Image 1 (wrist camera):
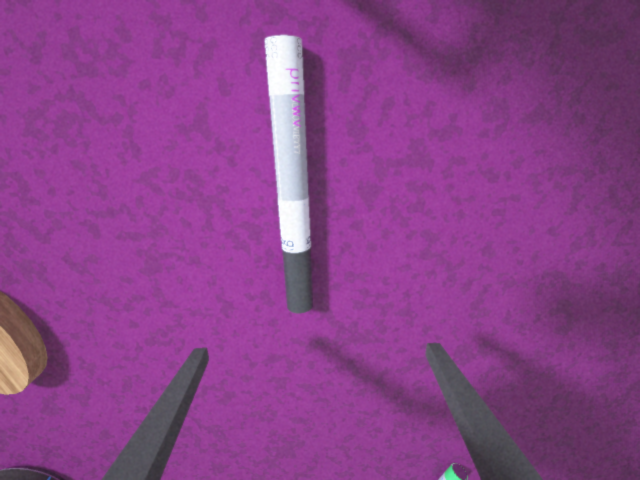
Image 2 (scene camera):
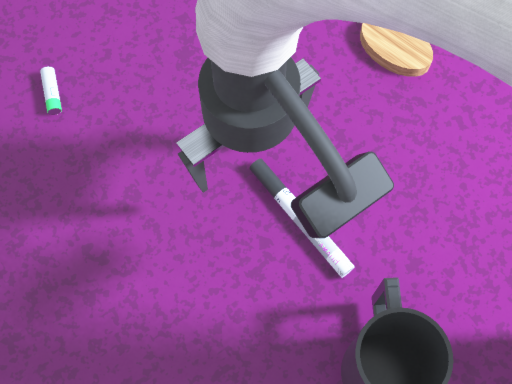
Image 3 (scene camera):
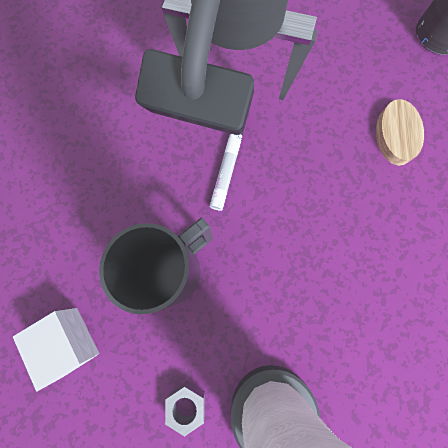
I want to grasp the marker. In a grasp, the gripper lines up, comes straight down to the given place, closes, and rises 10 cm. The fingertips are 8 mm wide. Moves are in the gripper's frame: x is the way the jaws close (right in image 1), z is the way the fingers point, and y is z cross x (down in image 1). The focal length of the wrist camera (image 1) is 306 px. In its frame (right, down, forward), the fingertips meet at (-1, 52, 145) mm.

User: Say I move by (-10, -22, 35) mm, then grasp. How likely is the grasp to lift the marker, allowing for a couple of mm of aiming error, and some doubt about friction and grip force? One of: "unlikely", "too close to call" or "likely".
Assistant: unlikely

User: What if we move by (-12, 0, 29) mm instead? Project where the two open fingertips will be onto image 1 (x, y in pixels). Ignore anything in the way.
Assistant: (203, 315) and (388, 311)

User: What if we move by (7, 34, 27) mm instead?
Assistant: (242, 364) and (414, 360)

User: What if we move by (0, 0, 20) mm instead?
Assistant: (219, 326) and (413, 322)

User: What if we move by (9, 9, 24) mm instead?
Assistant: (241, 334) and (425, 330)

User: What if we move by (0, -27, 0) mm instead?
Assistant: (198, 305) and (433, 300)

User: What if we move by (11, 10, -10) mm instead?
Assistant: (230, 384) and (455, 379)

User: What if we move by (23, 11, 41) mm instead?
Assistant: (269, 317) and (438, 313)
